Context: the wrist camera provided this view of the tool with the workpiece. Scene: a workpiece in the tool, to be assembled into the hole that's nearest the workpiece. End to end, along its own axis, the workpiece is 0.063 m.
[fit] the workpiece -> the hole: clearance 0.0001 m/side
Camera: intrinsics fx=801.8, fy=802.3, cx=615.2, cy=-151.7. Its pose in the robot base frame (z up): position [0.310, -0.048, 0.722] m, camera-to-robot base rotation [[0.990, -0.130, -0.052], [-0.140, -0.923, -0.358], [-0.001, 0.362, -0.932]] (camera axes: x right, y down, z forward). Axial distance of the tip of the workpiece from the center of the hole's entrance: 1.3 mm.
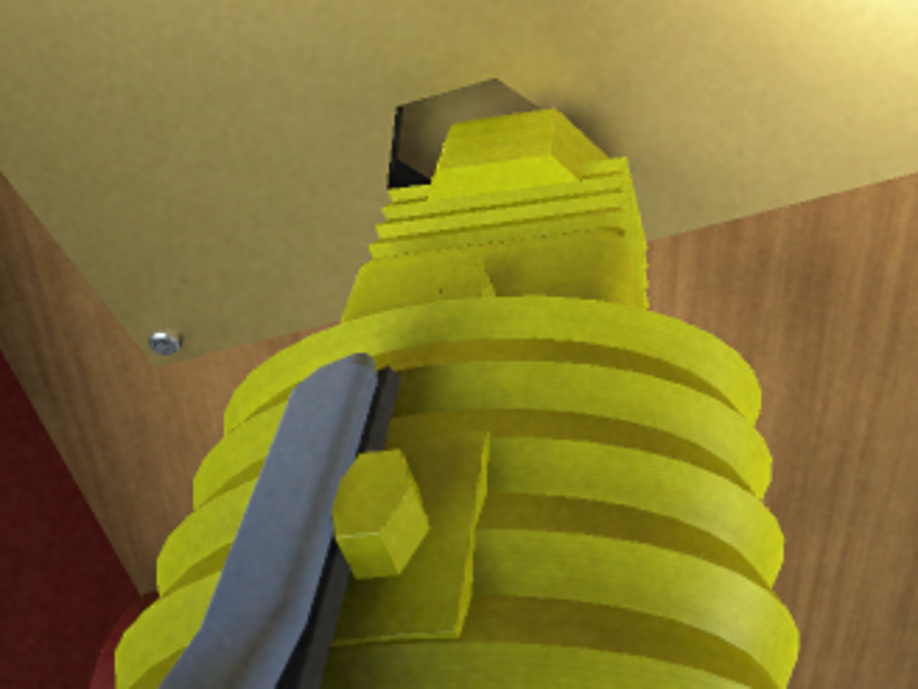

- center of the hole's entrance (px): [481, 162]
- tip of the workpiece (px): [525, 182]
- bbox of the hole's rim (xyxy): [387, 81, 576, 236]
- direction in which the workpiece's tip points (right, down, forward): [0.01, -0.37, 0.93]
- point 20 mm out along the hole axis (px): [455, 281]
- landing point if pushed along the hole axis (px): [526, 176]
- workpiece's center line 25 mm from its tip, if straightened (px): [502, 344]
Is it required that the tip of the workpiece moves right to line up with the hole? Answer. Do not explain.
no
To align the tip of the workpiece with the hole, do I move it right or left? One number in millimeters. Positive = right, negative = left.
-7
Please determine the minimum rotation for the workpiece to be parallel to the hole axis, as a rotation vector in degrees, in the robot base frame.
[0, 1, 0]
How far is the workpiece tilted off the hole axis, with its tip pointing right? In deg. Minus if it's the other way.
0.5
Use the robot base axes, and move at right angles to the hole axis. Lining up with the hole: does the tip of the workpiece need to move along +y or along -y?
+y
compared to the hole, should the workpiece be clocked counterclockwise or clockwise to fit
counterclockwise
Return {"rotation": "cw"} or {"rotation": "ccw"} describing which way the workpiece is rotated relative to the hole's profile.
{"rotation": "cw"}
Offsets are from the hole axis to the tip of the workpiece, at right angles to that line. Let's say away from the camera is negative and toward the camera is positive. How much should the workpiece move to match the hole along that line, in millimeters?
+1 mm
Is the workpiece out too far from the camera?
Yes
